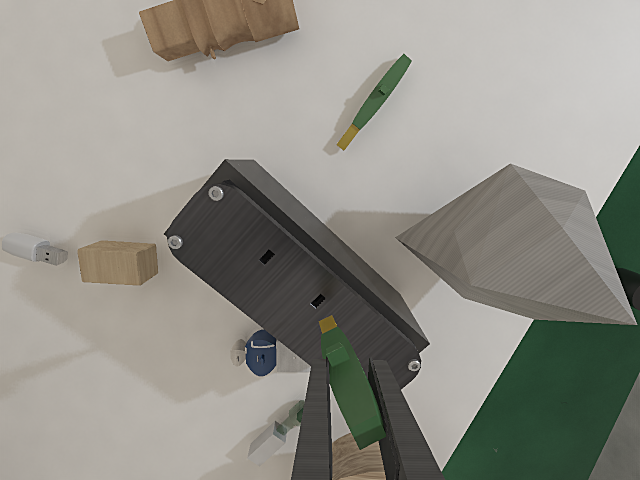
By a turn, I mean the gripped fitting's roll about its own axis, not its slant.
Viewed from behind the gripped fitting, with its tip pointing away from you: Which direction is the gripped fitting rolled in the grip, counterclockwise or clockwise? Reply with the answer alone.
counterclockwise
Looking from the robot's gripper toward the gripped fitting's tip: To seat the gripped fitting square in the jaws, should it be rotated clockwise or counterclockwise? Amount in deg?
25° clockwise
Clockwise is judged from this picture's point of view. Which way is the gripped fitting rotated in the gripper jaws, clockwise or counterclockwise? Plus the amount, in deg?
25° counterclockwise
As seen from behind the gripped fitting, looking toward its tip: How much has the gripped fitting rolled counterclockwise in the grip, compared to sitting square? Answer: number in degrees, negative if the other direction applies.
+25
